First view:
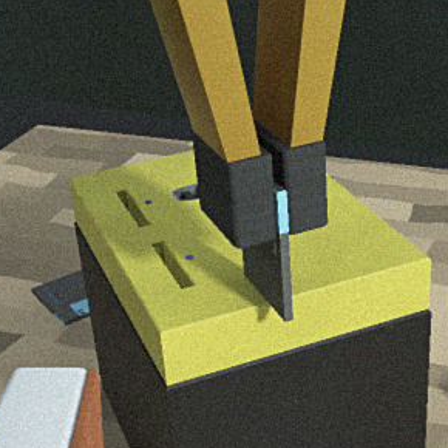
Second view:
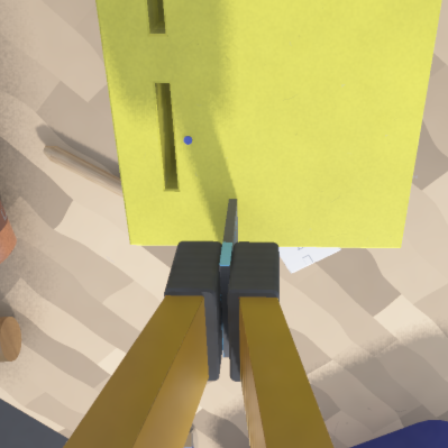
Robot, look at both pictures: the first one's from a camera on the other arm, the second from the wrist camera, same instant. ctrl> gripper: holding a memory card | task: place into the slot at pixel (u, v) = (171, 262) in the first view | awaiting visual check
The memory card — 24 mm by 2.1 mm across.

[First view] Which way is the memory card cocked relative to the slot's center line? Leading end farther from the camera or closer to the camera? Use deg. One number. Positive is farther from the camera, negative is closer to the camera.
-2

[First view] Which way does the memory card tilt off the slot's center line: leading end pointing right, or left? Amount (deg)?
0°

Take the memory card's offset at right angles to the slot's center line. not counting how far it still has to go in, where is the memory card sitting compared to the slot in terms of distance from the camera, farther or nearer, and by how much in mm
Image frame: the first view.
nearer, 20.5 mm

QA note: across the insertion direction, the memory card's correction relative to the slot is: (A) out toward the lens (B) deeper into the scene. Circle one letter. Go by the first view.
B

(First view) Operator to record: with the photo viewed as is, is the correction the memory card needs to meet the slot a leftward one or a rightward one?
Leftward

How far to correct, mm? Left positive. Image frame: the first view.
22.5 mm

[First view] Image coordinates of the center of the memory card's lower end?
[267, 297]

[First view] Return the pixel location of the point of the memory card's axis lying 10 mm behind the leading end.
[265, 259]

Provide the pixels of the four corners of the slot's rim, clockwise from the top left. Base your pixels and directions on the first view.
[150, 242], [162, 239], [194, 284], [181, 288]

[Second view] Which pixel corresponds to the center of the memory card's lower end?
[234, 241]

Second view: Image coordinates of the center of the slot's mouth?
[166, 139]

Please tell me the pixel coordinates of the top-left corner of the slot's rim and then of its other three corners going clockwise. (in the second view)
[154, 83], [169, 83], [178, 190], [164, 189]

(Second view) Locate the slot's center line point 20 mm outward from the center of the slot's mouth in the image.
[152, 175]

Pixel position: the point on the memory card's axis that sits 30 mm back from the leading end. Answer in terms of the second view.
[226, 308]

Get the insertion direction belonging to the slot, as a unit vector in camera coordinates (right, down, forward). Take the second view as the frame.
[0.02, -0.59, 0.81]

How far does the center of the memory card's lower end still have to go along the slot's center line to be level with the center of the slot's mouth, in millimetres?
0.5 mm

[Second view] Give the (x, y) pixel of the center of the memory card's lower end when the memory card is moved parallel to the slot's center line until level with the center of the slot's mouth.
[234, 240]

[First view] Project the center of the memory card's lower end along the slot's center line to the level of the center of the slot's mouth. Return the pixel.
[267, 298]

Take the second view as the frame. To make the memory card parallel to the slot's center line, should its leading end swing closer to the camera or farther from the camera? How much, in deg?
closer, 2°

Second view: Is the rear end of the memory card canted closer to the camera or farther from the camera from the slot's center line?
closer
